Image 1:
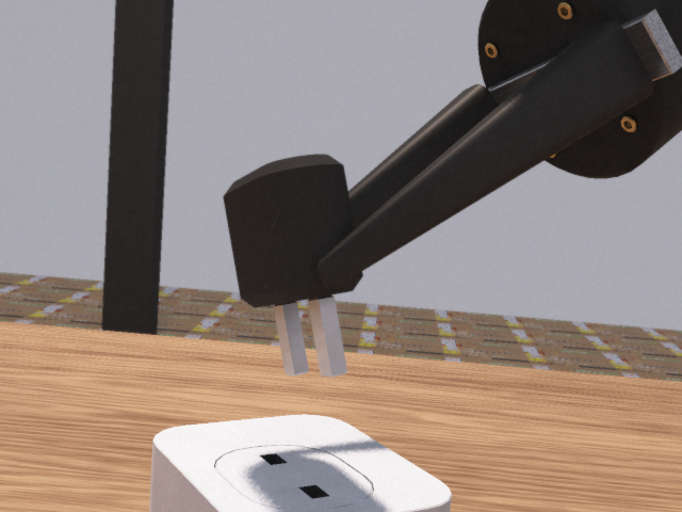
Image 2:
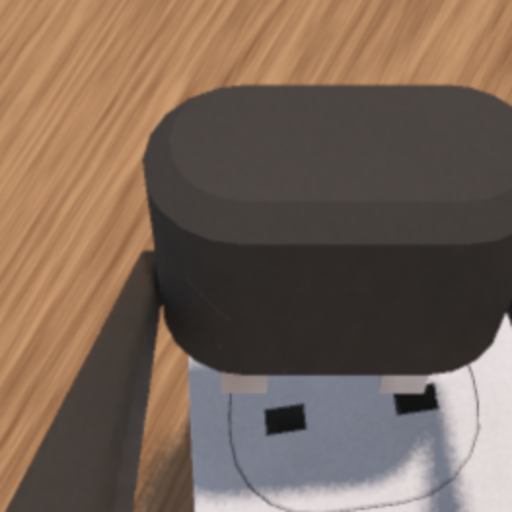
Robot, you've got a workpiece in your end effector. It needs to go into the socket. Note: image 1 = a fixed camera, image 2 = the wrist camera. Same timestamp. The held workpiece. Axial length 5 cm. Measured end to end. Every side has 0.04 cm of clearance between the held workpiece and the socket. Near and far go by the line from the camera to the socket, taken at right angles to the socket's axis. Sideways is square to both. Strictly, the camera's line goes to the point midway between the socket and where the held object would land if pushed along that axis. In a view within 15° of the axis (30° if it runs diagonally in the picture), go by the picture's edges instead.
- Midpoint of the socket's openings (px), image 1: (292, 474)
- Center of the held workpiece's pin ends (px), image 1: (314, 374)
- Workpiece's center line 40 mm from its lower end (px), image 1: (286, 210)
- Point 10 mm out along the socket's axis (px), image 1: (295, 434)
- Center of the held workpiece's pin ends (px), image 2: (322, 382)
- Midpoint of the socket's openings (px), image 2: (349, 409)
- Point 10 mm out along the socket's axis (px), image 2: (338, 389)
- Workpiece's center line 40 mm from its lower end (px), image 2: (343, 203)
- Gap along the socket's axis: 24.6 mm
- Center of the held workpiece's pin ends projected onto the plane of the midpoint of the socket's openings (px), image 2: (350, 432)
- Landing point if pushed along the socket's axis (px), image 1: (307, 473)

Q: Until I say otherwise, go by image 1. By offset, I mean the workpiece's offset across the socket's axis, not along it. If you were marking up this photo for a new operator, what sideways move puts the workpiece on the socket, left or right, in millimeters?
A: Left, 3.5 mm

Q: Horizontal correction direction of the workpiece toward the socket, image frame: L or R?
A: L

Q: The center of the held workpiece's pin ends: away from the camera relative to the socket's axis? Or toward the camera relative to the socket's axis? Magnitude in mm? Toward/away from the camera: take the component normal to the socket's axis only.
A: Away, 1.6 mm

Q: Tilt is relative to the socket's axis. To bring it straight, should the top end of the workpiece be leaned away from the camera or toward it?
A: Lean it 9.7 degrees toward the camera.

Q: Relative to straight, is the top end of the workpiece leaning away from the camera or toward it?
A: It leans 9.7 degrees away from the camera.

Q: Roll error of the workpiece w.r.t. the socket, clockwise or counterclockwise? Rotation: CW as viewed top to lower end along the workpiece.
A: Clockwise

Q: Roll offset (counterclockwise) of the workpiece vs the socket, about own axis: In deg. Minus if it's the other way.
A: -3.3

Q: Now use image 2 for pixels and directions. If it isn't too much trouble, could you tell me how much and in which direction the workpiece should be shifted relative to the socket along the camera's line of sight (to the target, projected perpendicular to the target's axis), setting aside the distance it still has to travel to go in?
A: 3.5 mm away from the camera

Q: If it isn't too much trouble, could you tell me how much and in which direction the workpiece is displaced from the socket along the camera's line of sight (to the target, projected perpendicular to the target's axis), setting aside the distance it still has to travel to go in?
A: 3.5 mm toward the camera
